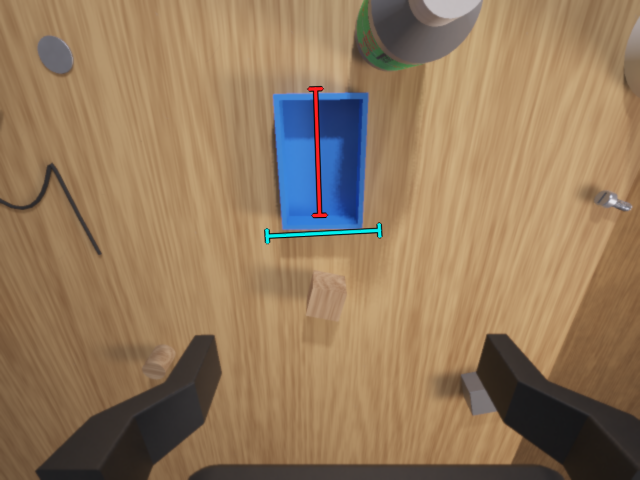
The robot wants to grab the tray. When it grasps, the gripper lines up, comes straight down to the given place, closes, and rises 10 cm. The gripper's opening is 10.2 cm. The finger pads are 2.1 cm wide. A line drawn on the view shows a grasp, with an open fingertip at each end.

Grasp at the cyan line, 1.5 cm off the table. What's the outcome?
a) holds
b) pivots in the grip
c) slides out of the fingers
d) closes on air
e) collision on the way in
c
